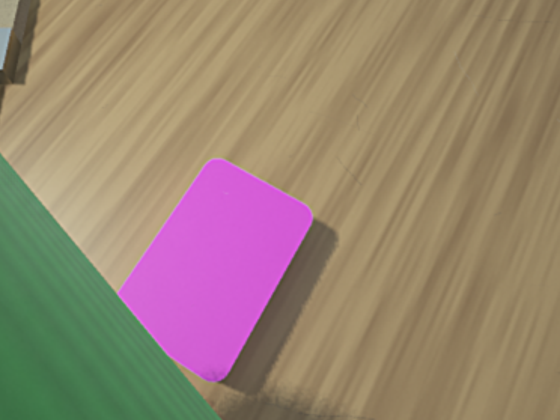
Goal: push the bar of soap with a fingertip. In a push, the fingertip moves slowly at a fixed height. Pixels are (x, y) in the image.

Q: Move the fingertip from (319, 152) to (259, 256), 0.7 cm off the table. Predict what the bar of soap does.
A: It slides, and turns clockwise by about 10° (seen from above).
